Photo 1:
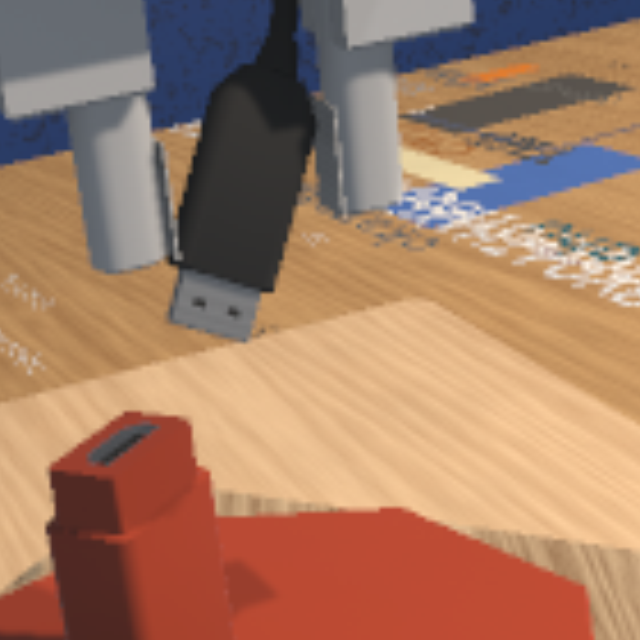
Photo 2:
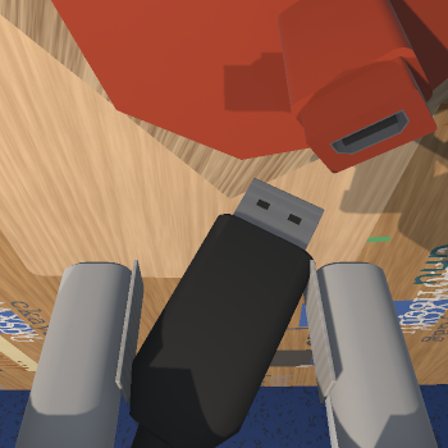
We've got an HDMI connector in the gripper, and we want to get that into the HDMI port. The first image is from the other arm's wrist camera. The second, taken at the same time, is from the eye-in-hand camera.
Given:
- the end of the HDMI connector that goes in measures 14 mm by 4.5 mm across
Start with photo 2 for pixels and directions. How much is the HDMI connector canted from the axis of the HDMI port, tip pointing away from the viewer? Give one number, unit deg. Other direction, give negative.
-3

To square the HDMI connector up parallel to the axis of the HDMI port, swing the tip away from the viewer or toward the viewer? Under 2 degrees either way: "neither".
away

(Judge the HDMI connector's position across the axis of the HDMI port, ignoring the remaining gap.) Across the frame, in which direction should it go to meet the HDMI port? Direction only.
right

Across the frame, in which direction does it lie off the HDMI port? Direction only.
left

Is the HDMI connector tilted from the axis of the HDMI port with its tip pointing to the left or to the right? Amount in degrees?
31 degrees right

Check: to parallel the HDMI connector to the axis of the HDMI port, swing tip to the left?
yes

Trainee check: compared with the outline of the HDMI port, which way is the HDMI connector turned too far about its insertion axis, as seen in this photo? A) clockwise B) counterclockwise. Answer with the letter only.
A
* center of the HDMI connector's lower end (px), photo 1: [205, 332]
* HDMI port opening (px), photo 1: [120, 443]
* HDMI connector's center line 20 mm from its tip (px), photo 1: [236, 214]
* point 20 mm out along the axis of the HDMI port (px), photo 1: [101, 328]
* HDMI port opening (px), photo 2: [370, 135]
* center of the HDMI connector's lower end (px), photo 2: [287, 197]
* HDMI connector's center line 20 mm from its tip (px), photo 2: [237, 292]
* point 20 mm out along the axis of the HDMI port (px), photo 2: [395, 217]
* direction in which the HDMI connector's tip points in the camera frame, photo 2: [0.49, -0.79, 0.38]
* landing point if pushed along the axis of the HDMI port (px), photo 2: [281, 144]
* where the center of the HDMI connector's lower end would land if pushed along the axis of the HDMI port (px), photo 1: [216, 409]

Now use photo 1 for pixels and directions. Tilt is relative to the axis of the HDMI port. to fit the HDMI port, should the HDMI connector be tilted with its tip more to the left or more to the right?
right

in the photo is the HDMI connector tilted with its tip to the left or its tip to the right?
left
